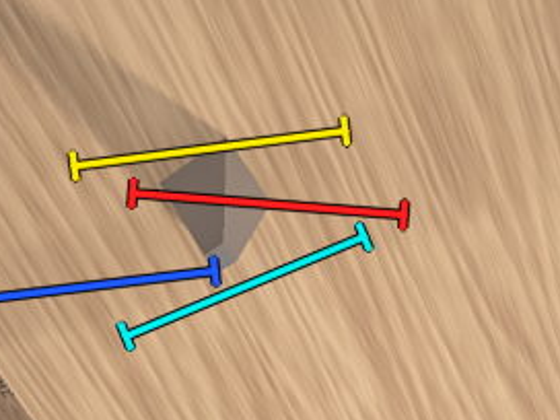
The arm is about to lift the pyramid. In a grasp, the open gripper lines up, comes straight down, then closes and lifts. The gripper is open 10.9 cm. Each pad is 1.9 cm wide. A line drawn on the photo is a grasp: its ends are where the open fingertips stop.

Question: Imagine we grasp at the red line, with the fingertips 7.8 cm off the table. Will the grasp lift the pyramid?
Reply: No
